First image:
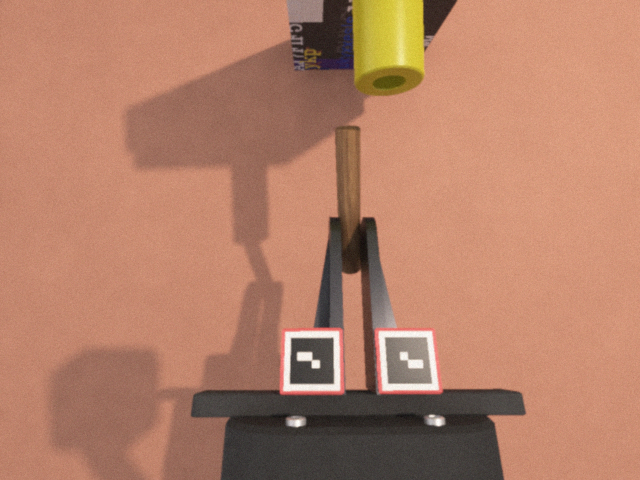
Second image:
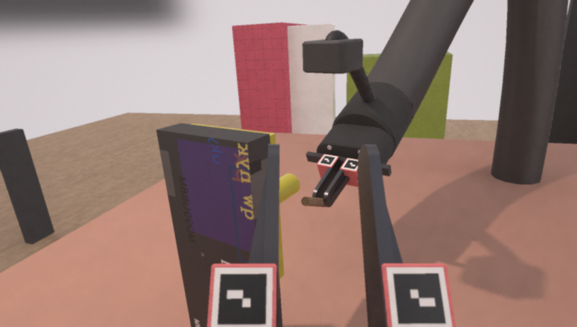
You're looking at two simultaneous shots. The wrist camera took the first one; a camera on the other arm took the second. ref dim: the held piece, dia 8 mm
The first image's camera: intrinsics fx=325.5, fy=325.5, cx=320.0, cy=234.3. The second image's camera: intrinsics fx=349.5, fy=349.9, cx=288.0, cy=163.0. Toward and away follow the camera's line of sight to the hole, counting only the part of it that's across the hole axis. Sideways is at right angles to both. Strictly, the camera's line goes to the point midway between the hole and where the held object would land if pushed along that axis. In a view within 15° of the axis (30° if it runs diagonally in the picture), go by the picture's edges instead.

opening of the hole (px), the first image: [388, 83]
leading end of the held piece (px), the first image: [347, 127]
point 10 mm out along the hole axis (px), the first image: [389, 122]
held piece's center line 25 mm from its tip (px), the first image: [348, 202]
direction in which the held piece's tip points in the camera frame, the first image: [-0.06, -0.89, -0.46]
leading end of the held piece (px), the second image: [305, 201]
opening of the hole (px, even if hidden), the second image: [291, 183]
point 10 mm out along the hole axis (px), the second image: [297, 179]
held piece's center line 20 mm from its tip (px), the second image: [314, 202]
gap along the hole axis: 6 mm
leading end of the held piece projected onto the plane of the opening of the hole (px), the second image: [301, 204]
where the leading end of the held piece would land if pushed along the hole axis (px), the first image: [346, 107]

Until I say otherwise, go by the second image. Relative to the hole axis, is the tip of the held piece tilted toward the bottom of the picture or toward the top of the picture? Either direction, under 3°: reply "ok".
up

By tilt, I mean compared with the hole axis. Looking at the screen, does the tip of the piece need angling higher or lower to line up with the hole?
Lower

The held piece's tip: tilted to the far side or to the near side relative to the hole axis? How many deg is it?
19° to the near side

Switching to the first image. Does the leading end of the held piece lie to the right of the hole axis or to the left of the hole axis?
left

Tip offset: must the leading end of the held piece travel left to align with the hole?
no
